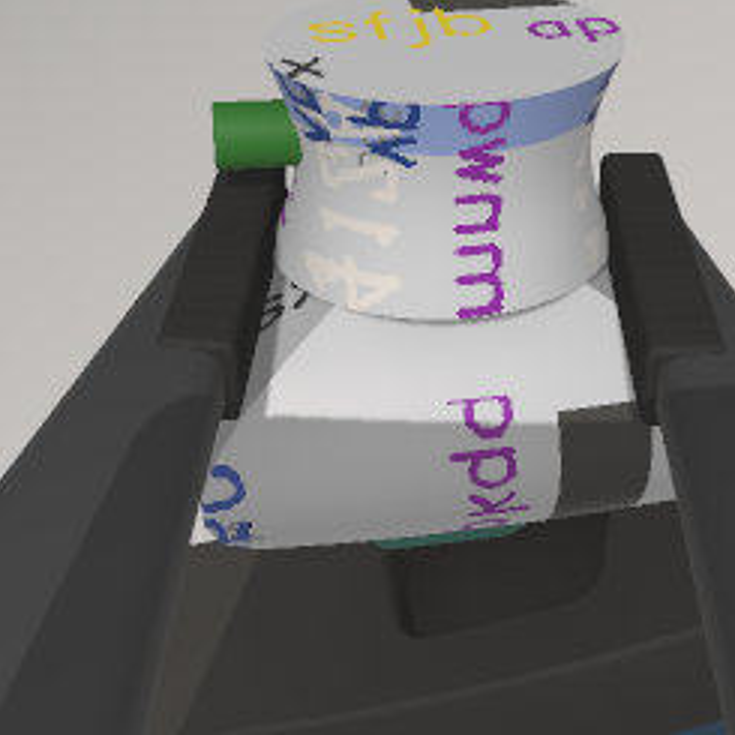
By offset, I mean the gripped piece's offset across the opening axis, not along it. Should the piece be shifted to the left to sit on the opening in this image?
No
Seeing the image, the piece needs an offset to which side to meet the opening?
The right
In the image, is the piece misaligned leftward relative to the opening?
Yes
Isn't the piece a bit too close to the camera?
Yes
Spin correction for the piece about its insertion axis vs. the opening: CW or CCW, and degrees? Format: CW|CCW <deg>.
CW 11
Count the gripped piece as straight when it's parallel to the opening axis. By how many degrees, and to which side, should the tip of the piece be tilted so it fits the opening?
21° to the right
